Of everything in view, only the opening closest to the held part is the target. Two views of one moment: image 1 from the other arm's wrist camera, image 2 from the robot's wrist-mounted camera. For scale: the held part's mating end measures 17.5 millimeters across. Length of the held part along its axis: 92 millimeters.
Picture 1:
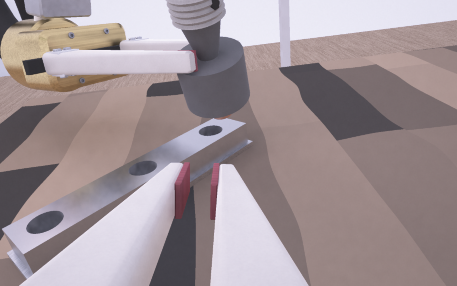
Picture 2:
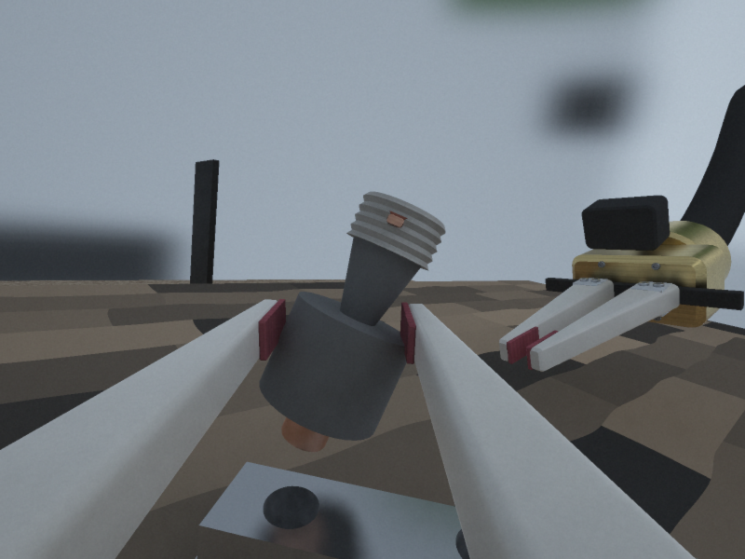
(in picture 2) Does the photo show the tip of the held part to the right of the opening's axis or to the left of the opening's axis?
Right

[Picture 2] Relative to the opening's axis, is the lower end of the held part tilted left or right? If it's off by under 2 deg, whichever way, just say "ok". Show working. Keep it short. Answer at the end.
Lower end at (302, 437)
50 mm back along its center line: (358, 314)
If it were straight, that would be at (316, 306)
The difference has a component of 43.6 px right
At about 2.81 px/mm, that's 43.6 / 2.81 = 15.5 mm
Its tail end leans asin(15.5 / 50) = 18° that way, so its lower end points left
Final answer: Left

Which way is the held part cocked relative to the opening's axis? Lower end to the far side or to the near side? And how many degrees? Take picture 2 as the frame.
Near side, 5 deg

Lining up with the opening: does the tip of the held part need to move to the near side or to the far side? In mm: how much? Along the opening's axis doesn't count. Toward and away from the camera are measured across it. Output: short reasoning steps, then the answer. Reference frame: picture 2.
Picture 2: lower end at (302, 437), opening at (291, 506)
Picture 1: lower end at (221, 112), opening at (210, 130)
Let g be the gap along the axis, d the offset away from picture 2's camera, and s the offset to the right in picture 2
s ≈ 1.4 mm
In picture 2 it looks 21.6 mm out along the axis: 0.75 g + 0.66 d = 21.6
In picture 1 it looks 12.4 mm out along the axis: 0.91 g - 0.22 d - 0.35 s = 12.4
Solving: g = 17.3 mm, d = 13.0 mm
Final answer: Near side, 13.0 mm
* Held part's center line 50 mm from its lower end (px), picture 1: (207, 53)
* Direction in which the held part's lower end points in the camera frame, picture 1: [0.17, 0.69, 0.71]
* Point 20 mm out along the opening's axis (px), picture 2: (297, 453)
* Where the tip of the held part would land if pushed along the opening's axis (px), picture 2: (298, 479)
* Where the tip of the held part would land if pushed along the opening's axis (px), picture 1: (224, 133)

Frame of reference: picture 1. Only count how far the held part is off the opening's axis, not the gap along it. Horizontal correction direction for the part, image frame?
left
